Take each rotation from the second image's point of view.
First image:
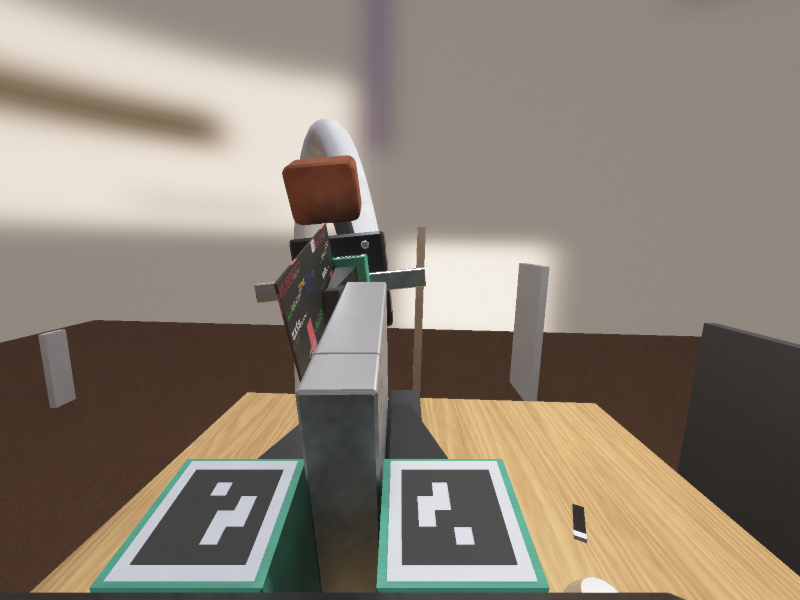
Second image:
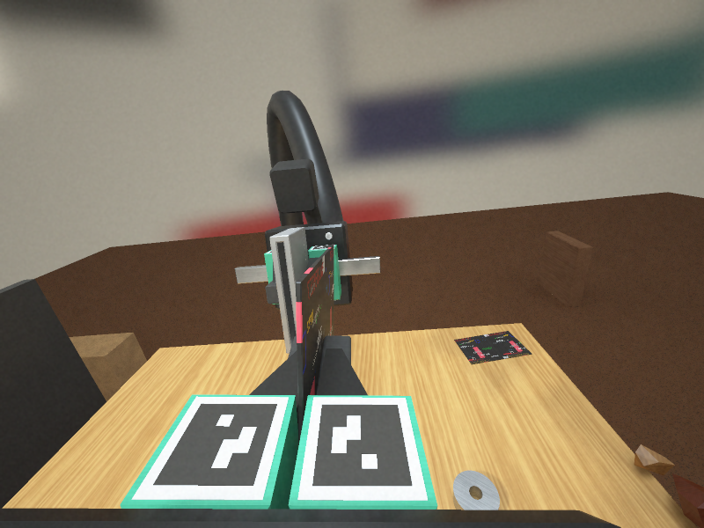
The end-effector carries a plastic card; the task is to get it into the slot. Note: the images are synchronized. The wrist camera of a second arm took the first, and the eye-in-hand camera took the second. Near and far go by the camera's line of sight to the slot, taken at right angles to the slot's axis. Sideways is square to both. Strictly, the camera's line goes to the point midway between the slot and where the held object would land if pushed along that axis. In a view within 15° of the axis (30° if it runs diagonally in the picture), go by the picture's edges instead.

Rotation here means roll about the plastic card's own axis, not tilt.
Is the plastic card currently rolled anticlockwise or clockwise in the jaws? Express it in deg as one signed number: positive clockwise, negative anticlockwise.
0
